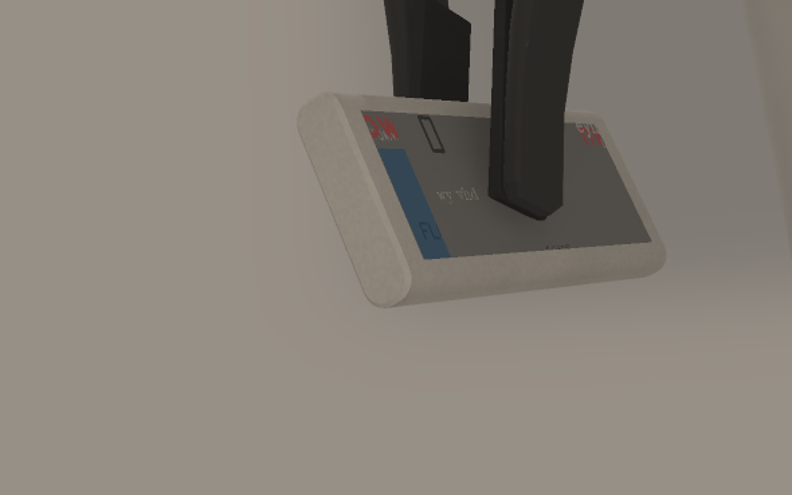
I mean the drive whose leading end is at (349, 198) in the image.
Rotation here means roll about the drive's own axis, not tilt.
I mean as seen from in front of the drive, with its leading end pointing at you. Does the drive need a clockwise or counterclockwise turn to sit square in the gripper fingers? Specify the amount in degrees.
19 deg clockwise
